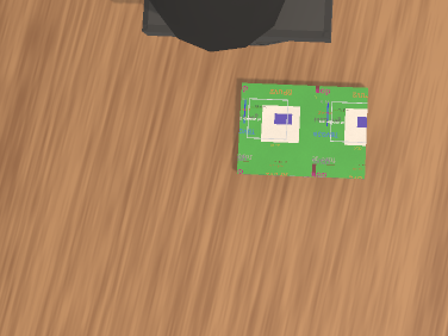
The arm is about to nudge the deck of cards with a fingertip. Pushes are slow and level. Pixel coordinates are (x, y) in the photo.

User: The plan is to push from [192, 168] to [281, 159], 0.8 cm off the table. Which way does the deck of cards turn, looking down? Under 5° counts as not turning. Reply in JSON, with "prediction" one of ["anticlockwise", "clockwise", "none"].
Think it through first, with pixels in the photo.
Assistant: In the photo, it goes mostly right.
The center of mass is at [303, 131].
The push's line passes below the center of mass.
Pushing right, below the center of mass, turns it counterclockwise.
Answer: {"prediction": "anticlockwise"}
